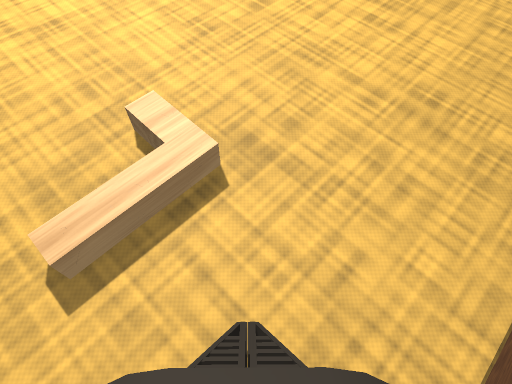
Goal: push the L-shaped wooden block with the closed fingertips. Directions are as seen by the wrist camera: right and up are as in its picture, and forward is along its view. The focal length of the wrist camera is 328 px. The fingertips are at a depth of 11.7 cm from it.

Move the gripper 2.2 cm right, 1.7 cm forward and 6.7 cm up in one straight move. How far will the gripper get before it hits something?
All the way

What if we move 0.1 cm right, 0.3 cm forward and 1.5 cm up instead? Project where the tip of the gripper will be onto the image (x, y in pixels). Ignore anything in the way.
(250, 288)
